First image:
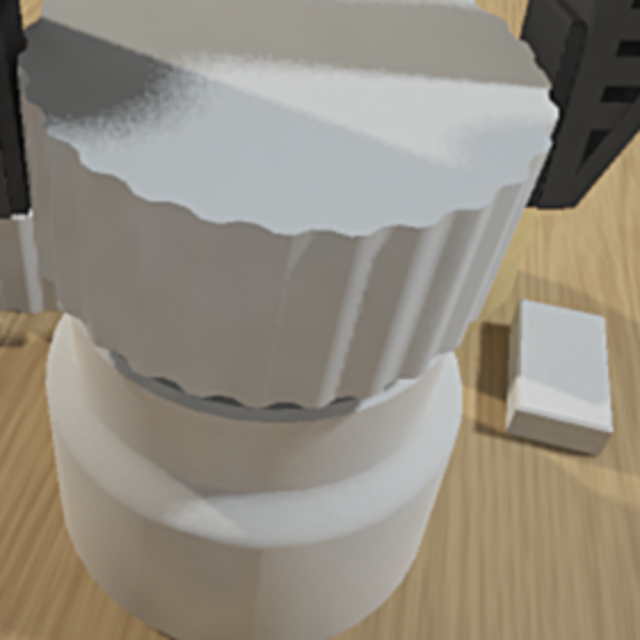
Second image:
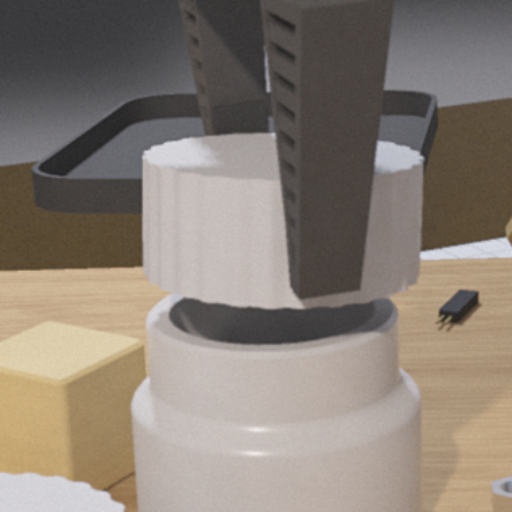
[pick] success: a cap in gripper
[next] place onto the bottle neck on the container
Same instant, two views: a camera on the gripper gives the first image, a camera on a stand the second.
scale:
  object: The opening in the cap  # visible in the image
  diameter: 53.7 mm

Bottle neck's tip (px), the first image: (262, 260)
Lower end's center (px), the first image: (262, 222)
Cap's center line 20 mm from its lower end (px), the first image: (281, 91)
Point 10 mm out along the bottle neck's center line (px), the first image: (268, 202)
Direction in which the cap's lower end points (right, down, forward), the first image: [-0.07, 0.73, 0.68]
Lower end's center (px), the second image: (280, 271)
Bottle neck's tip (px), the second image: (271, 309)
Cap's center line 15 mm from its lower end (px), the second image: (281, 201)
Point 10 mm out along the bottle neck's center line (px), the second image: (269, 264)
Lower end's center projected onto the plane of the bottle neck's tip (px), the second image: (282, 309)
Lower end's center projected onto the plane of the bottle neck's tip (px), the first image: (257, 271)
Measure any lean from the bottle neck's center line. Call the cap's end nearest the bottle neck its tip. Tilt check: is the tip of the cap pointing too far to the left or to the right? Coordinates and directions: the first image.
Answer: left
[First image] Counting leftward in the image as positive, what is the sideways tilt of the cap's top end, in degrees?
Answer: -2°
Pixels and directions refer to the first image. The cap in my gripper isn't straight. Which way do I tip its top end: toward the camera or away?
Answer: Away from the camera.
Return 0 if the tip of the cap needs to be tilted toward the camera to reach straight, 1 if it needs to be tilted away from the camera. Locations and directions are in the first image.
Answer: 0
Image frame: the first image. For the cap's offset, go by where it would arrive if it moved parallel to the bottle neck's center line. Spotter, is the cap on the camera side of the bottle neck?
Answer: Yes
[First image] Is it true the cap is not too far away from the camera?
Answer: Yes
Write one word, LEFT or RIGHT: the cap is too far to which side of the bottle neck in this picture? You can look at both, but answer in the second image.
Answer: RIGHT
